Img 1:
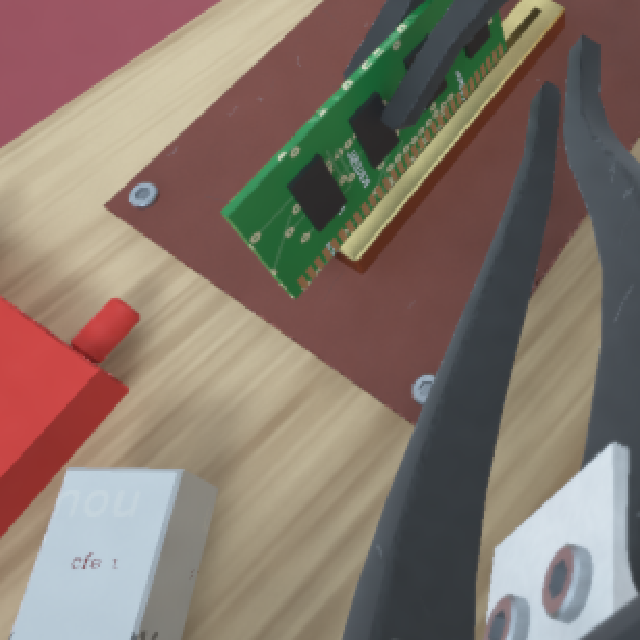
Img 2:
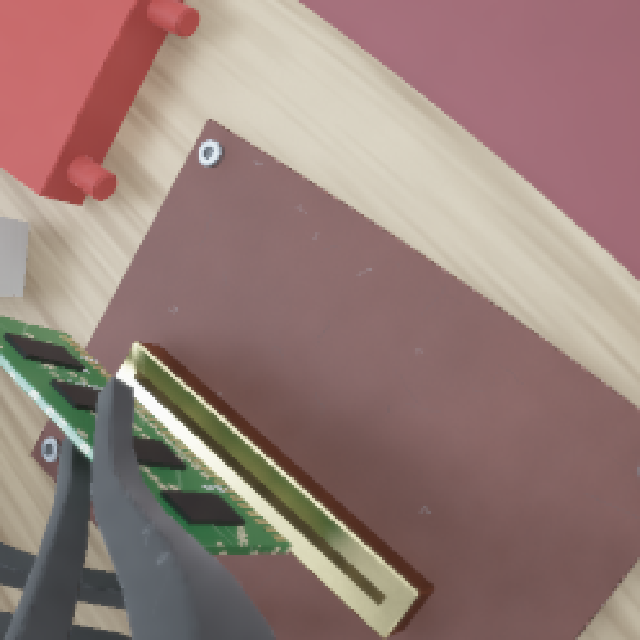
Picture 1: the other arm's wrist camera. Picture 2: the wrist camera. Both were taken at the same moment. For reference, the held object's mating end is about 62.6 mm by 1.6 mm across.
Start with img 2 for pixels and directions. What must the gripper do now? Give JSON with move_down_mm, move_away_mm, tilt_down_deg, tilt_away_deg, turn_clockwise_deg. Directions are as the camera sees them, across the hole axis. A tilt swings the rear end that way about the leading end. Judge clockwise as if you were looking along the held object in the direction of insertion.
{"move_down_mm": 8.0, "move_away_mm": -13.8, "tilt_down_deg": 5, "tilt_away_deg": 3, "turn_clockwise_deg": 0}
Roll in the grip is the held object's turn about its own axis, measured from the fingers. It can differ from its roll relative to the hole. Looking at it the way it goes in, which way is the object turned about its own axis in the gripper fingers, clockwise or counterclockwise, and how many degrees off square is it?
10° counterclockwise
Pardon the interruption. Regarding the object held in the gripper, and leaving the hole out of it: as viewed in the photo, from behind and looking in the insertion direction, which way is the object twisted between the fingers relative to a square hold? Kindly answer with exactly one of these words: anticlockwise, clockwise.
anticlockwise
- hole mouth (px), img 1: [452, 108]
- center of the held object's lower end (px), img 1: [409, 160]
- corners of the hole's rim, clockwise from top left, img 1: [533, 8], [540, 12], [355, 230], [346, 224]
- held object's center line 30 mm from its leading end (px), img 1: [368, 63]
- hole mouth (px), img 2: [249, 478]
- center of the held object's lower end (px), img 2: [168, 433]
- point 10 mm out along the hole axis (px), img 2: [214, 480]
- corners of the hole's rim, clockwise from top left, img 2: [139, 371], [383, 593], [376, 603], [134, 380]
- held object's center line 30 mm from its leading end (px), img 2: [53, 414]
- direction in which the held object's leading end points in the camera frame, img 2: [0.59, 0.13, 0.80]
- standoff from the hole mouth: 4.4 mm
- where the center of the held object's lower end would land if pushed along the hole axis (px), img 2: [183, 433]
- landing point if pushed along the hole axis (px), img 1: [412, 171]
